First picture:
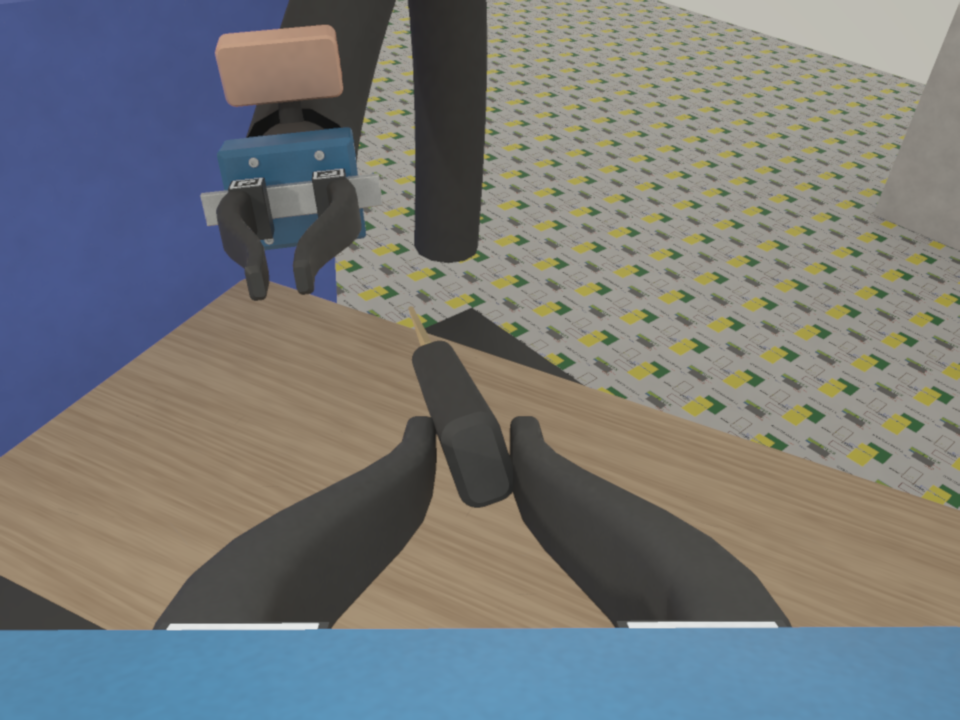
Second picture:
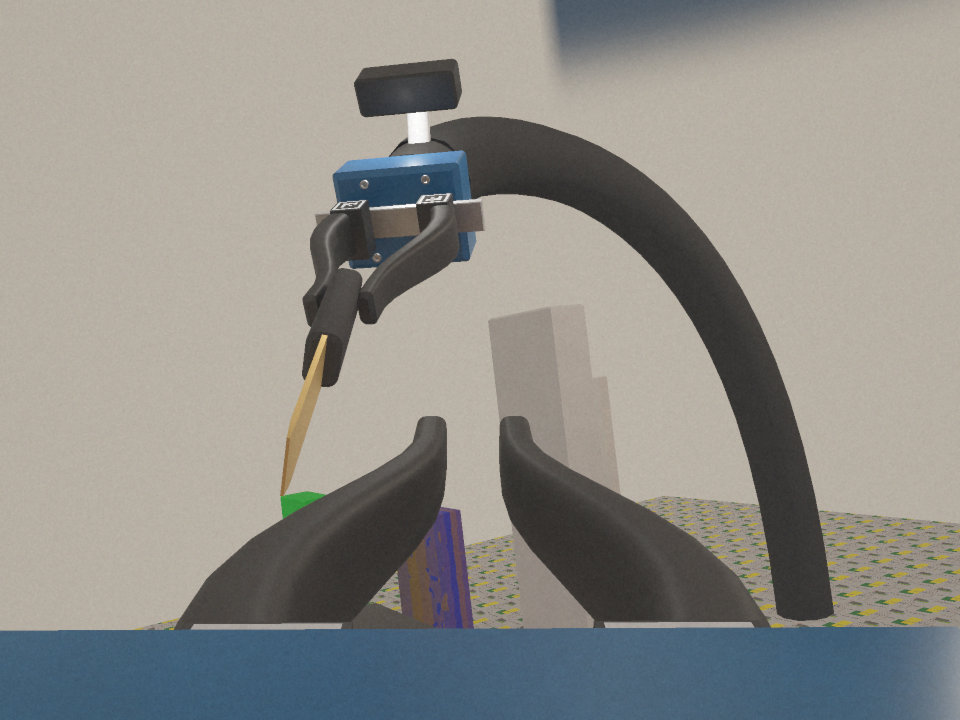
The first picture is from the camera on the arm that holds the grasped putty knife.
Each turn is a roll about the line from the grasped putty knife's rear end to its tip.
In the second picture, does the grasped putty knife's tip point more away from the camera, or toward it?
Toward
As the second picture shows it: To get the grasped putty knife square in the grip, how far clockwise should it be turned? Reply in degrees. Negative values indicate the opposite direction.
-17.0
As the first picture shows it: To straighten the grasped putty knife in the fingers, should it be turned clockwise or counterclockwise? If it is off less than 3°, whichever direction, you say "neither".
Clockwise
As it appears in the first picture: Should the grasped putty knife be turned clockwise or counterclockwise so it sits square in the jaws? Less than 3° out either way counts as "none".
Clockwise
